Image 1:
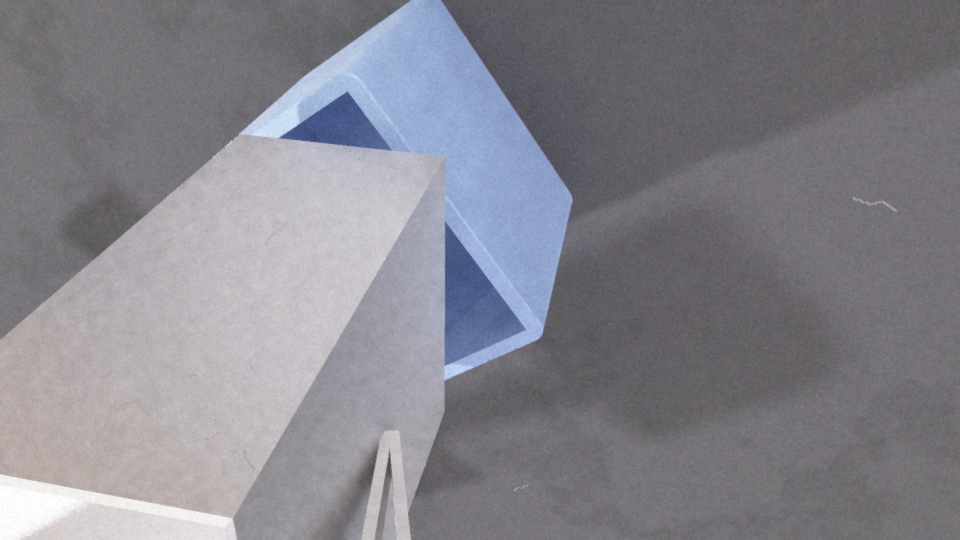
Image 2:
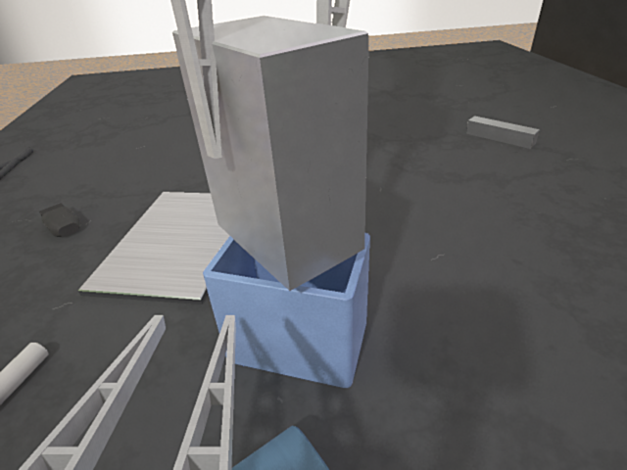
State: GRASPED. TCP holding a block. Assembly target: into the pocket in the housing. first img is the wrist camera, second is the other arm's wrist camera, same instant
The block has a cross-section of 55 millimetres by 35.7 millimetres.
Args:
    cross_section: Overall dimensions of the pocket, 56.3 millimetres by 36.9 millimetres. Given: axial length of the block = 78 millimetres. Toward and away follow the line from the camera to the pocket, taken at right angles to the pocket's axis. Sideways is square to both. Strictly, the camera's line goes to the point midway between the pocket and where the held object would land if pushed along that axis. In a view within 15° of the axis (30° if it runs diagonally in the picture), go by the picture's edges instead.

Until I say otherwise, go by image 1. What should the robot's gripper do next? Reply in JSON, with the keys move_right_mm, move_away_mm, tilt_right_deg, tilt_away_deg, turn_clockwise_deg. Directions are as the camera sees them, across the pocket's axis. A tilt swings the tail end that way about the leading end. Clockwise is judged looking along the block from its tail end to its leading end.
{"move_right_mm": 0.4, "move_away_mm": -0.1, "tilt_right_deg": 1, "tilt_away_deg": 0, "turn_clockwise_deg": -36}
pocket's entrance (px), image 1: (367, 259)
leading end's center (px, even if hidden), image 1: (351, 282)
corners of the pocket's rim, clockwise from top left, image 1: (206, 186), (347, 91), (526, 329), (384, 393)
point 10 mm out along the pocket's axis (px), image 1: (351, 287)
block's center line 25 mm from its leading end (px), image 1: (299, 365)
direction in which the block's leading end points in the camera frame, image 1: [0.20, -0.52, 0.83]
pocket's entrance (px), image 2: (289, 252)
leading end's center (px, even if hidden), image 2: (287, 237)
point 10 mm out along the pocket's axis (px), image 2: (287, 234)
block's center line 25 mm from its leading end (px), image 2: (280, 184)
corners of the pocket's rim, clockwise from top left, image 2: (246, 221), (362, 236), (345, 293), (210, 271)
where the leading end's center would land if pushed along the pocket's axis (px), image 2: (289, 253)
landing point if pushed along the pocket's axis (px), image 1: (365, 258)
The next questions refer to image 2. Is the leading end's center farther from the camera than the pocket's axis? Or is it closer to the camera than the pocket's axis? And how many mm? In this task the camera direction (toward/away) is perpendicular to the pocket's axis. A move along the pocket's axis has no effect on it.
0 mm
